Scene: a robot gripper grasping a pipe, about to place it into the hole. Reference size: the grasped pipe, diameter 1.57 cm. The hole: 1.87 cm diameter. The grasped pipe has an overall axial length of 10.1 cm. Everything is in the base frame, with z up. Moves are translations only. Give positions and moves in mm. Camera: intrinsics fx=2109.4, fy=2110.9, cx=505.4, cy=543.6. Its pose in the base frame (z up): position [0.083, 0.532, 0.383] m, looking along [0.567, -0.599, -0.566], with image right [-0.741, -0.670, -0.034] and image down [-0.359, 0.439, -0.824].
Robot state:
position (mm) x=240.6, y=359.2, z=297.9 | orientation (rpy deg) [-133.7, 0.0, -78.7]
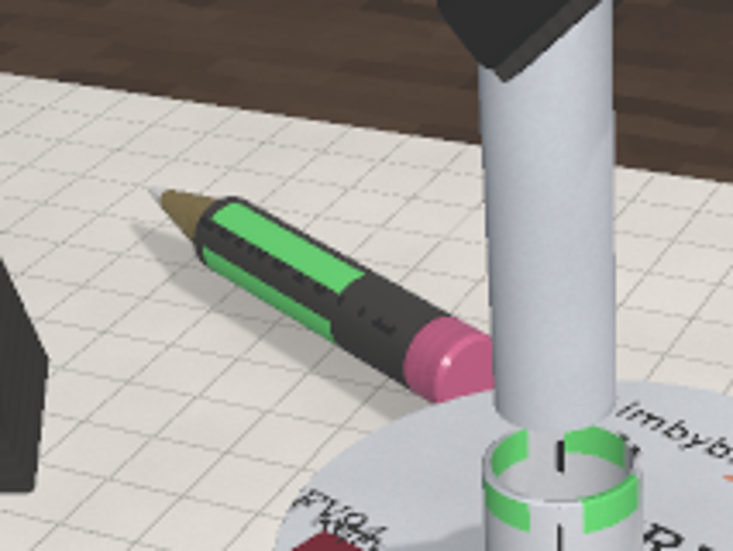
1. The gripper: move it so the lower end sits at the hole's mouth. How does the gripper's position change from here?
x=-0.8, y=-0.2, z=-8.7
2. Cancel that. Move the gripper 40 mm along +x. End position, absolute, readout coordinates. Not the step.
x=280.6, y=359.2, z=297.9
